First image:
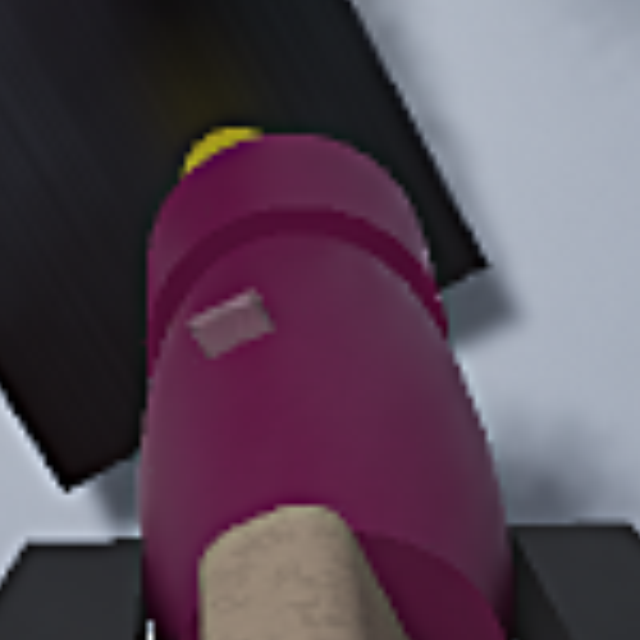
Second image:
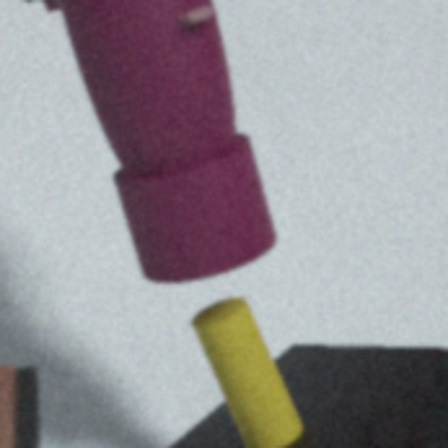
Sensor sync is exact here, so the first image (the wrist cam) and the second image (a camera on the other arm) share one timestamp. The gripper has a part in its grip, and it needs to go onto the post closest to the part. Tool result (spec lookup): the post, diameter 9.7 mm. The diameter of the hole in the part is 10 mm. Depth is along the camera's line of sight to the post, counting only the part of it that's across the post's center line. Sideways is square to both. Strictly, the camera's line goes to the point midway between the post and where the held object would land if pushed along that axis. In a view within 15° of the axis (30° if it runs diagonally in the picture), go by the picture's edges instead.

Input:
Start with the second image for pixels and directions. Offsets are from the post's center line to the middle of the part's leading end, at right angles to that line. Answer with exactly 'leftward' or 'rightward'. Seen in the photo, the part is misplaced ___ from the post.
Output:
rightward

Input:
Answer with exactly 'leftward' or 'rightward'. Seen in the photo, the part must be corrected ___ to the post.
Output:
leftward

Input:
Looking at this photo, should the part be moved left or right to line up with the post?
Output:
It should be moved left.

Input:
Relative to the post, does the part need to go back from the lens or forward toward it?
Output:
Back from the lens, 5.6 mm.

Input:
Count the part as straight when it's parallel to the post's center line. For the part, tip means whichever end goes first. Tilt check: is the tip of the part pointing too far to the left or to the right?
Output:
left
